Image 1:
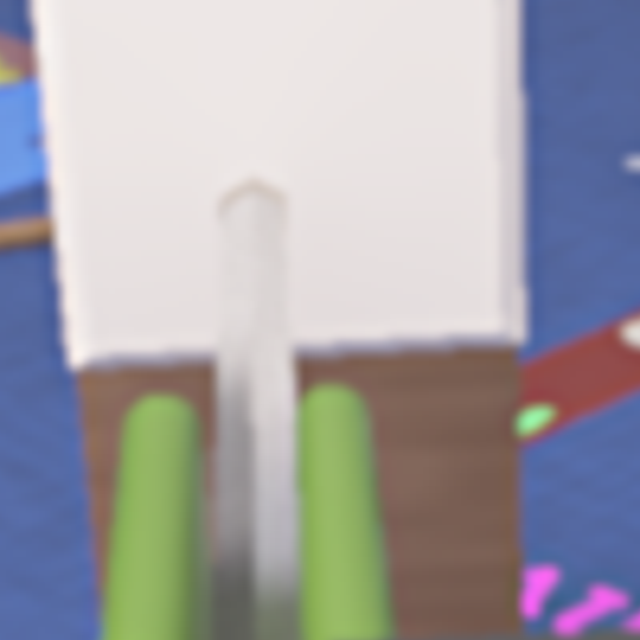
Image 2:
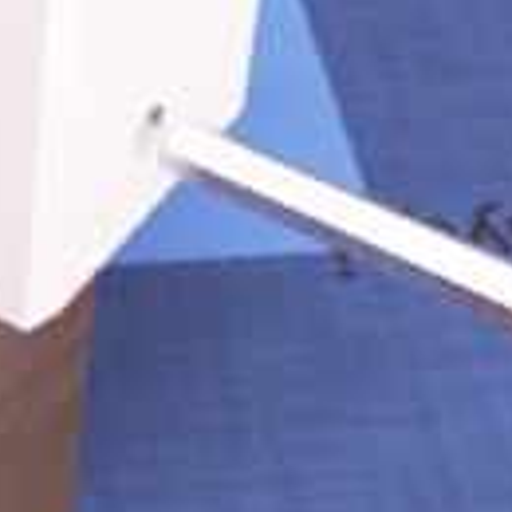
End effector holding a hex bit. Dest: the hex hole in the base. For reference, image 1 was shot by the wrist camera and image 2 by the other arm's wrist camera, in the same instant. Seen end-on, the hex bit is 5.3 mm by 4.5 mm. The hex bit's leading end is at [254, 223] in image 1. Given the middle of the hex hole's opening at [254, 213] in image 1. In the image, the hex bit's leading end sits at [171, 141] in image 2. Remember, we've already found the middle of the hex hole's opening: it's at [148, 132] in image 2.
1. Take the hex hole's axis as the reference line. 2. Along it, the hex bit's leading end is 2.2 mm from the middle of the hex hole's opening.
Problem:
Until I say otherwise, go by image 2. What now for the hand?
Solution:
It's lined up and straight, so guide it straight in.
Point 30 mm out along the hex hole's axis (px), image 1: [256, 374]
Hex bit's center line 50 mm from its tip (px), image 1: [257, 540]
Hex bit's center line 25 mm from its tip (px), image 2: [443, 264]
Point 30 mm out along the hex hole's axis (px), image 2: [475, 279]
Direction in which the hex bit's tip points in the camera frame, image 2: [-0.81, -0.41, 0.42]
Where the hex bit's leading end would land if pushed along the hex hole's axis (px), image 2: [148, 131]
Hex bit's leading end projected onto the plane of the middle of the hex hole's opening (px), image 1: [254, 212]
